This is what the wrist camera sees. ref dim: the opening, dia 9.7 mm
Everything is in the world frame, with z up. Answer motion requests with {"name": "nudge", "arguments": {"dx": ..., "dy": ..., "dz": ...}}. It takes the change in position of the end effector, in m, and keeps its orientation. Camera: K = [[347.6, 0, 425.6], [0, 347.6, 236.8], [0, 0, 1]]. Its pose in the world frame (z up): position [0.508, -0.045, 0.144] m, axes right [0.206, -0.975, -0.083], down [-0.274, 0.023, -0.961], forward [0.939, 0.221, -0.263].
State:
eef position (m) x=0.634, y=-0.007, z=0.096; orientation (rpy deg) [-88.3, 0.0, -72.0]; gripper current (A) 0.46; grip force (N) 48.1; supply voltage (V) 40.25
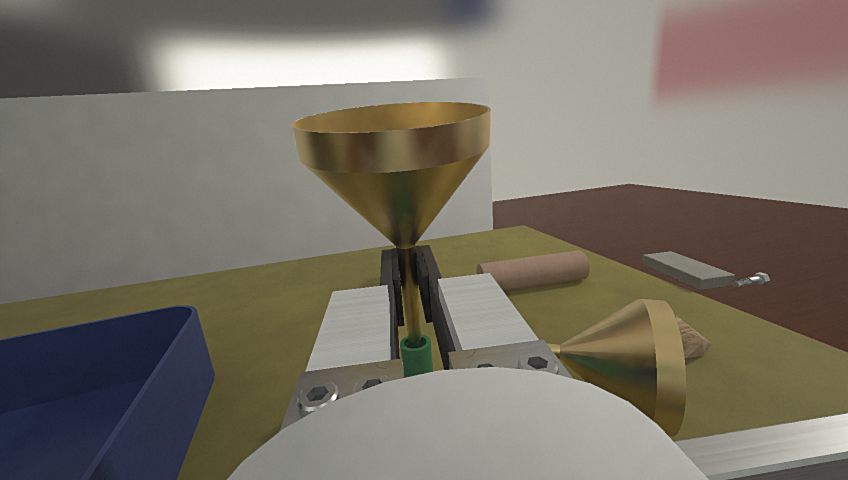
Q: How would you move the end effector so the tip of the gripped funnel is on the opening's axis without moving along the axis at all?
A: {"name": "nudge", "arguments": {"dx": -0.002, "dy": -0.001, "dz": 0.000}}
